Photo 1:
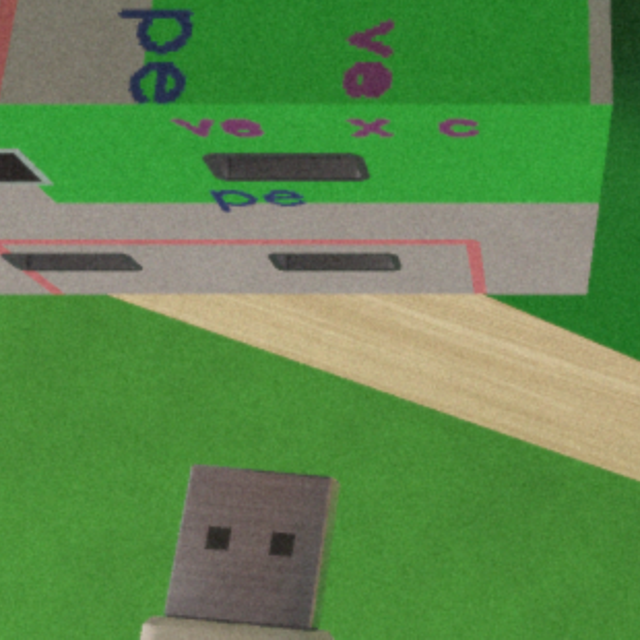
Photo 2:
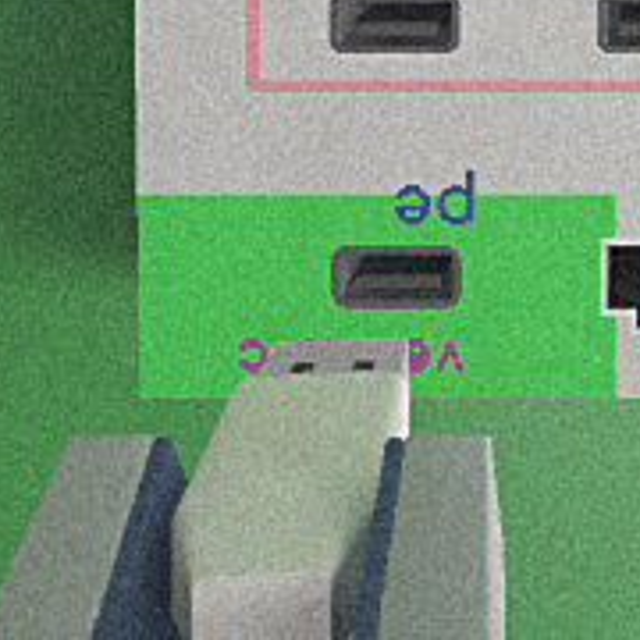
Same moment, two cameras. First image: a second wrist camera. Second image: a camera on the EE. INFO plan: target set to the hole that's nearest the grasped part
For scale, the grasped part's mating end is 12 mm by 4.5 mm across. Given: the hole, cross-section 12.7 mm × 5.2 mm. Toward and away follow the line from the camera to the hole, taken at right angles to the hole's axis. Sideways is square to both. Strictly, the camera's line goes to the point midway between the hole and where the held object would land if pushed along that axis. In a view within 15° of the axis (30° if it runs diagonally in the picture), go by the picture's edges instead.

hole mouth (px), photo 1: (287, 167)
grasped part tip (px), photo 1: (267, 472)
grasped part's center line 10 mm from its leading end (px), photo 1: (247, 597)
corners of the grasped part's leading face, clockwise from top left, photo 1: (191, 463), (333, 476), (341, 481), (204, 469)
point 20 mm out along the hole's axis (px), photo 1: (268, 385)
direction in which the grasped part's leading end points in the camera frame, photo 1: [0.09, -0.93, 0.36]
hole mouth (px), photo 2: (396, 277)
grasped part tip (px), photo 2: (342, 363)
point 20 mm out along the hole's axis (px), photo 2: (357, 361)
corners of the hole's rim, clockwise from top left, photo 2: (339, 254), (453, 254), (453, 300), (339, 300)
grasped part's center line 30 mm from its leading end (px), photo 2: (281, 554)
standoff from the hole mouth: 27 mm
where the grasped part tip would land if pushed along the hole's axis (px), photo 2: (397, 250)
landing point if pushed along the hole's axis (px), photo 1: (292, 179)
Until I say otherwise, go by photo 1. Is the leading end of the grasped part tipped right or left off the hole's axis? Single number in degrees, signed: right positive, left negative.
4.6
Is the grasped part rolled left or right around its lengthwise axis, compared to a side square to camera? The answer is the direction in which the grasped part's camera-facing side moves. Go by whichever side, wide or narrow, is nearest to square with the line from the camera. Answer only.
left
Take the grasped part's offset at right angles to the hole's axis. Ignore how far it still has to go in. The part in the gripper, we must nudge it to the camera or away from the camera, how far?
To the camera, 3 mm.
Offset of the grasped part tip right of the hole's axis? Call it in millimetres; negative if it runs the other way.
1
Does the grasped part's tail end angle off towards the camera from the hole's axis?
no
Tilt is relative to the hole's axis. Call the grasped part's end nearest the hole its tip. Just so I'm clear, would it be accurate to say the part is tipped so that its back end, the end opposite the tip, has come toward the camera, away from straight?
No
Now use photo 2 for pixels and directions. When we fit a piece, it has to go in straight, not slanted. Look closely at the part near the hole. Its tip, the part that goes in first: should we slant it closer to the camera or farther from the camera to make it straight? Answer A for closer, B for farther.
A
